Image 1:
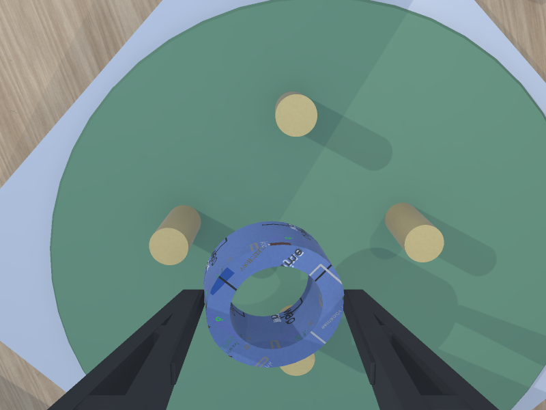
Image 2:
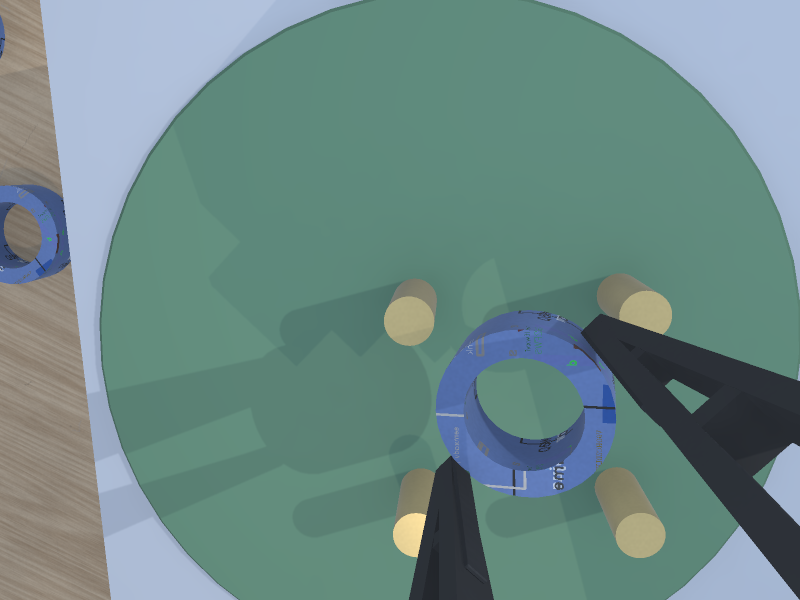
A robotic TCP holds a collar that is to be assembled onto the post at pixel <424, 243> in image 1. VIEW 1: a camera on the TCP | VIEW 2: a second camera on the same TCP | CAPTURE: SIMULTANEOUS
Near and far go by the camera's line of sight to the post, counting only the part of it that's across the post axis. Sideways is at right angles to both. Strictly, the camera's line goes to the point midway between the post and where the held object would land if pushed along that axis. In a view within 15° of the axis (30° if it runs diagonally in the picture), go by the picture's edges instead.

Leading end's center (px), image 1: (266, 279)
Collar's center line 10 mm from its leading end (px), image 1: (273, 299)
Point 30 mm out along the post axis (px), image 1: (466, 290)
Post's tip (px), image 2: (416, 535)
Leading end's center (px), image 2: (530, 388)
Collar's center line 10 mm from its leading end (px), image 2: (525, 406)
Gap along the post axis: 5 mm
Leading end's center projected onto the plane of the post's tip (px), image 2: (528, 380)
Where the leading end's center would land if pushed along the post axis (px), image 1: (267, 271)
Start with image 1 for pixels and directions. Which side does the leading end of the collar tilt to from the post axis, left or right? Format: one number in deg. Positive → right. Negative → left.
-7
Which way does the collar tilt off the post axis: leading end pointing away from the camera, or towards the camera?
Towards
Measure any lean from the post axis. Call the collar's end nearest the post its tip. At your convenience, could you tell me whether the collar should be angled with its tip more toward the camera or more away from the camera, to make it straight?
Away
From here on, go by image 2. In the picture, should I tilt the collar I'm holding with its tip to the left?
Yes
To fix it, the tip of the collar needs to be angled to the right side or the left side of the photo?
It needs to be angled to the left side.
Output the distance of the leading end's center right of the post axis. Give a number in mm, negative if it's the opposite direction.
26
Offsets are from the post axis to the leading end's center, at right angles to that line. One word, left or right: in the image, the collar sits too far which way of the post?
right
